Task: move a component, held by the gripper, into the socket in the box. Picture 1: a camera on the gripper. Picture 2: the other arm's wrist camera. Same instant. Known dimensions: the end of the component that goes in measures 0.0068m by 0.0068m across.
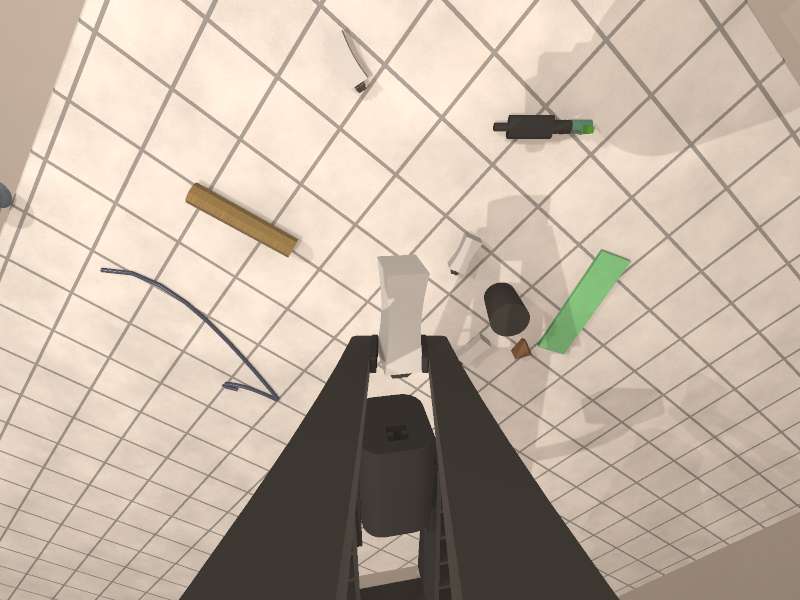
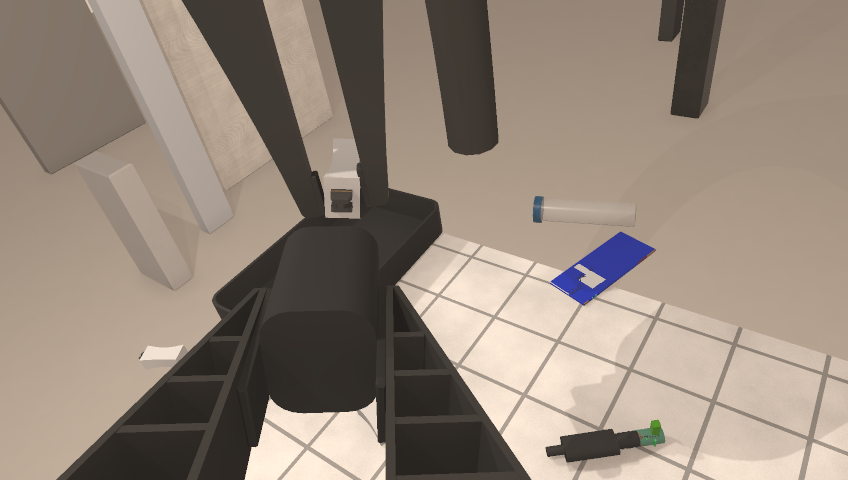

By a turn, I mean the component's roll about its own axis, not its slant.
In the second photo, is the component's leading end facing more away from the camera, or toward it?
toward

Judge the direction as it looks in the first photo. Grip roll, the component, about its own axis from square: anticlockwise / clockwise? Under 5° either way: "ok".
anticlockwise
